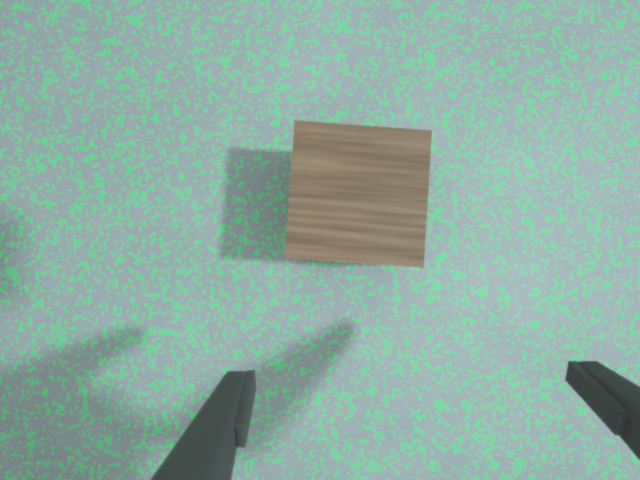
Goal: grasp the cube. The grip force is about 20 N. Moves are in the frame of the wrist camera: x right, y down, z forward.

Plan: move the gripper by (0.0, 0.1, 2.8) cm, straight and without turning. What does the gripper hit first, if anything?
Nothing

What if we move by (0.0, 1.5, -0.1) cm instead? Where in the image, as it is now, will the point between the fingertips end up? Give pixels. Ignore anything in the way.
(412, 432)

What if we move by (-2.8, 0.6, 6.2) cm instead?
(310, 341)

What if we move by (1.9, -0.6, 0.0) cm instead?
(486, 353)

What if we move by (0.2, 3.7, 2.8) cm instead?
(400, 462)

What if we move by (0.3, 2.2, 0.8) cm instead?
(415, 444)

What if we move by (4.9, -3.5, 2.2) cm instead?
(553, 238)

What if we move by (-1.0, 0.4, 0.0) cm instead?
(371, 388)

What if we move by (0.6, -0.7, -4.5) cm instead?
(511, 418)
